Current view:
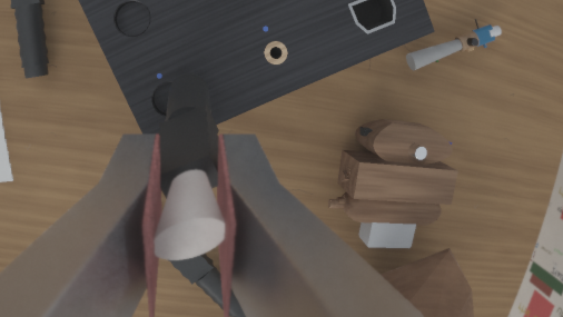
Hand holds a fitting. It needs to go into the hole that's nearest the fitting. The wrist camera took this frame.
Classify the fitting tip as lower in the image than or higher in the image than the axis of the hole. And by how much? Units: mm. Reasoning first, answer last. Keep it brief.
Tip at (188, 88), hole at (170, 99)
Gap along the axis ≈ 1.5 mm
Pushed straight in, it lands at (188, 87)
Its miss has a component of 11.8 px up in the image
Scale that way ≈ 2.65 px/mm
Offset = 11.8 / 2.65 = 4.5 mm
Answer: higher, 4.5 mm
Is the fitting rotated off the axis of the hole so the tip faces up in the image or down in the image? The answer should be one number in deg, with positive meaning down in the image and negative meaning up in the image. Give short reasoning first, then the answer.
Tip at (188, 88)
50 mm back along its center line: (188, 147)
If it were straight, that would be at (188, 104)
The difference has a component of 43.9 px down in the image
At about 3.66 px/mm, that's 43.9 / 3.66 = 12.0 mm
Its rear end leans asin(12.0 / 50) = 14° that way, so its tip points up in the image
Answer: -14
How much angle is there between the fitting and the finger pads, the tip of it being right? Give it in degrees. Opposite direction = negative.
0
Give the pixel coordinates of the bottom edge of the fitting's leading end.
(188, 102)
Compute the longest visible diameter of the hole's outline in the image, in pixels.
35 px
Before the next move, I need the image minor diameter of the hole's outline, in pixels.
34 px
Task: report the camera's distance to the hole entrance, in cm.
17.8 cm
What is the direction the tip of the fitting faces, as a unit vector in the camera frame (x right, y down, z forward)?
[0.00, -0.50, 0.86]
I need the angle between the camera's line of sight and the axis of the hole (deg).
7°
